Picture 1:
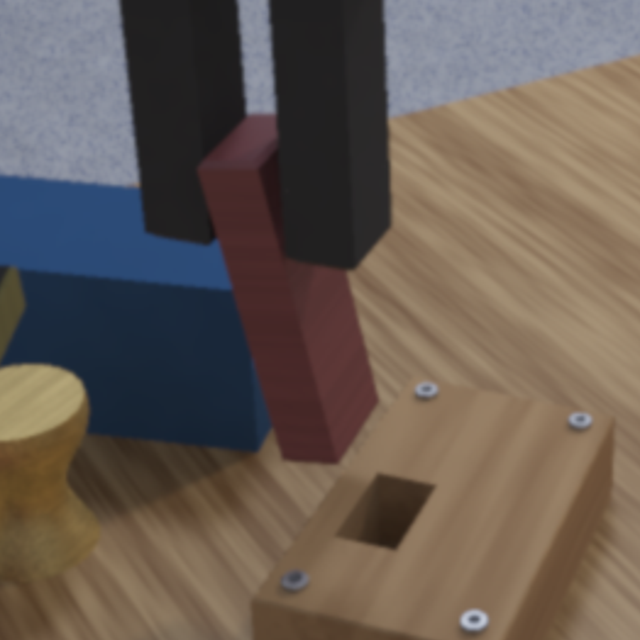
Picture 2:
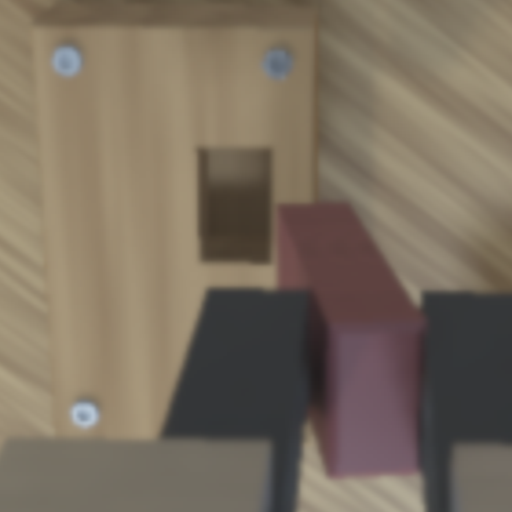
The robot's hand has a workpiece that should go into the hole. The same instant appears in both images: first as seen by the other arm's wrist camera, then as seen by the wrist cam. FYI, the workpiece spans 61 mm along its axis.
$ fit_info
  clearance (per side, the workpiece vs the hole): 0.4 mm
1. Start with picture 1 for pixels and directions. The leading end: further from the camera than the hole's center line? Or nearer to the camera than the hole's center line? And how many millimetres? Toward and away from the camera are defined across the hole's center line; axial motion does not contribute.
Further, 10 mm

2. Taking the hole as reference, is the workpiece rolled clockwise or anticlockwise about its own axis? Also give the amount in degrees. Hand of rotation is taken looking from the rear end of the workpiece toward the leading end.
0 degrees

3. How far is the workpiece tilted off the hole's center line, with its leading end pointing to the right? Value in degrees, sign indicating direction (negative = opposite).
10

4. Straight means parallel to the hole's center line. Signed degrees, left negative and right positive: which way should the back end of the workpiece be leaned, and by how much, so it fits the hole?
+10°

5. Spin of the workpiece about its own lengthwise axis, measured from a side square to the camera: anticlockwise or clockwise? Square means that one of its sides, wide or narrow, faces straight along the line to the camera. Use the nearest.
Clockwise

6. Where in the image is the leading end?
(333, 434)

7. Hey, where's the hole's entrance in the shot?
(386, 510)

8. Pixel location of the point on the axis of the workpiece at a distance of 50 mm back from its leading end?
(267, 192)

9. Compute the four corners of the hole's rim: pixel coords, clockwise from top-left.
(377, 472), (437, 485), (396, 550), (333, 536)

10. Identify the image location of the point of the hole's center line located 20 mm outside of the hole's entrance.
(383, 416)

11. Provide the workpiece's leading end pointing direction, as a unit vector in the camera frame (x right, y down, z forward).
[0.15, 0.88, 0.45]

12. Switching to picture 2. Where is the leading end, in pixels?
(311, 260)

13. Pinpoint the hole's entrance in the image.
(235, 206)

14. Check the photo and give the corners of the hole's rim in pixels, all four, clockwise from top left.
(196, 146), (272, 147), (273, 264), (198, 263)

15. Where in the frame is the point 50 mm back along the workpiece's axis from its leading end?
(363, 371)

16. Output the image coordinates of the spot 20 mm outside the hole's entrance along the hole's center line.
(222, 247)

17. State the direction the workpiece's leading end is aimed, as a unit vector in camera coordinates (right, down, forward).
[-0.15, -0.25, 0.96]

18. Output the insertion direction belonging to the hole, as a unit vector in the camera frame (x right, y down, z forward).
[0.01, -0.32, 0.95]

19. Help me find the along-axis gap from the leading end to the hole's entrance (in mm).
10 mm

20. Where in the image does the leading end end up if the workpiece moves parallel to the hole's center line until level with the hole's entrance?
(313, 239)

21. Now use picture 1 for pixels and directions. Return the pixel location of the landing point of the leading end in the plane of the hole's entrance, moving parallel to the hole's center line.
(335, 479)

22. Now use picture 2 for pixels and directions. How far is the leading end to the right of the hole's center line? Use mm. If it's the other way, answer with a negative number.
13

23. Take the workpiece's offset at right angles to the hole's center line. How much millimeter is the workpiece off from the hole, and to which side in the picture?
13 mm to the right
